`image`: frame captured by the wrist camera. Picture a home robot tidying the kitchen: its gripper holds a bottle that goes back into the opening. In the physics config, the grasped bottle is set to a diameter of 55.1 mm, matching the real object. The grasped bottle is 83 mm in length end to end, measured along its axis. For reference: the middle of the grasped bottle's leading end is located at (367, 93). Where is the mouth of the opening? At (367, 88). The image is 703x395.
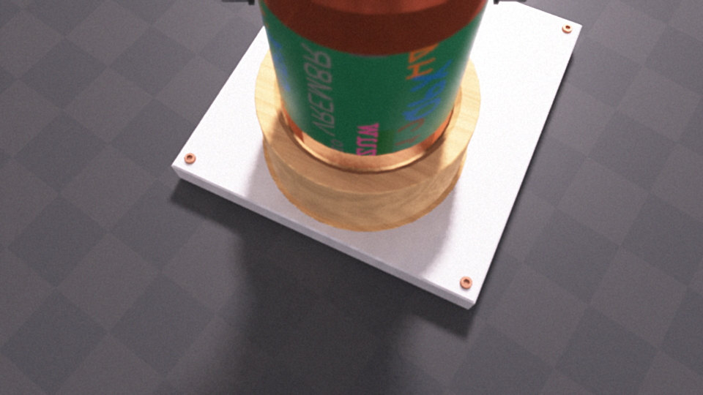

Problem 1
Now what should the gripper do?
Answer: Move the bottle 0.53 cm away from the viewer. Then slide it straight in.
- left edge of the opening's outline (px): (280, 84)
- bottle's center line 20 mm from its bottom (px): (369, 55)
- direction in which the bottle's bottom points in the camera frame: [0.00, 0.37, 0.93]
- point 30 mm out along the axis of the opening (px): (370, 29)
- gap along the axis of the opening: 0.52 cm
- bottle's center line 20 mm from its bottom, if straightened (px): (369, 55)
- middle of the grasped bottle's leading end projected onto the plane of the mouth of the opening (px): (366, 102)
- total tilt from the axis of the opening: 0°
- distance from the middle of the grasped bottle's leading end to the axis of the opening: 0.53 cm
